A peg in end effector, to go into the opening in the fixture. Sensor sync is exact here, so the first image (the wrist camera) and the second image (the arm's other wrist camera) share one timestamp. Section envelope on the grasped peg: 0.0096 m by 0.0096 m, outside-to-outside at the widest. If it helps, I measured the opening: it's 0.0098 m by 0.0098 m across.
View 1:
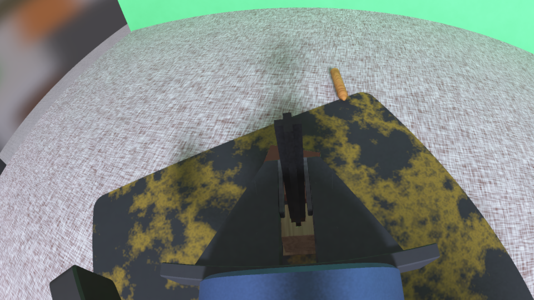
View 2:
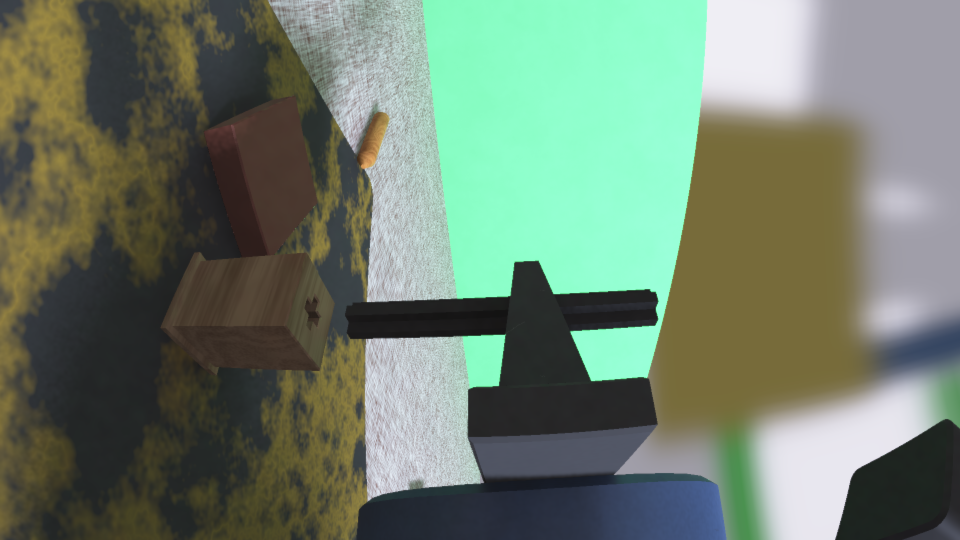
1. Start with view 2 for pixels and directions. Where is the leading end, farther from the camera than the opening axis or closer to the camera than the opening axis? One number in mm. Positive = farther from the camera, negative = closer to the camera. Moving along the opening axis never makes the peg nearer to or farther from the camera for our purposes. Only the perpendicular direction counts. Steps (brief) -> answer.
View 2: leading end at (351, 320), opening at (313, 313)
View 1: leading end at (297, 215), opening at (298, 219)
Let g be the gap along the axis, d the offset away from view 2's camera, and s the offset downward in view 2
s ≈ 2.3 mm
In view 2 it looks 10.3 mm out along the axis: 0.9 g + 0.43 d = 10.3
In view 1 it looks 0.0 mm across the axis (right is positive): 0.84 d + 0.54 s = 0.0
Solving: g = 12.2 mm, d = -1.5 mm
Answer: -1.5
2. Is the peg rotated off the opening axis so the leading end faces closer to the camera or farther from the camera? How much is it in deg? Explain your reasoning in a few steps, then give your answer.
If it were straight, the peg would be seen about 69° from end-on
It's seen about 69° from end-on
Its back end leans 69 - 69 = 0°
Answer: 0 degrees
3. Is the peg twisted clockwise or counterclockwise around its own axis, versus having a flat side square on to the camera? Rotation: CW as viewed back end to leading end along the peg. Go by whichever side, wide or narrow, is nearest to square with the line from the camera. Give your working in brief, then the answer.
Across its leading end, its midline runs from (348, 335) to (354, 305)
Square to the camera, that would run from (352, 338) to (351, 302)
So it's rolled about 34° clockwise
Answer: Clockwise
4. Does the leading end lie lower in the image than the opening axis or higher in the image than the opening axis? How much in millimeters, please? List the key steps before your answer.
Leading end at (351, 320), opening at (313, 313)
Gap along the axis ≈ 12.1 mm
Pushed straight in, it lands at (311, 321)
Its miss has a component of 8.3 px down in the image
Scale that way ≈ 3.62 px/mm
Offset = 8.3 / 3.62 = 2.3 mm
Answer: 2.3 mm lower
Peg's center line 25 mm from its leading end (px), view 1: (295, 196)
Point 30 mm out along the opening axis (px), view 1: (296, 198)
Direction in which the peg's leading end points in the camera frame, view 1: [0.14, 0.62, 0.77]
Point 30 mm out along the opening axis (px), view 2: (417, 309)
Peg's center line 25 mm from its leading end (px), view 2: (443, 317)
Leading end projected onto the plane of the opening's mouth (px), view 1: (298, 223)
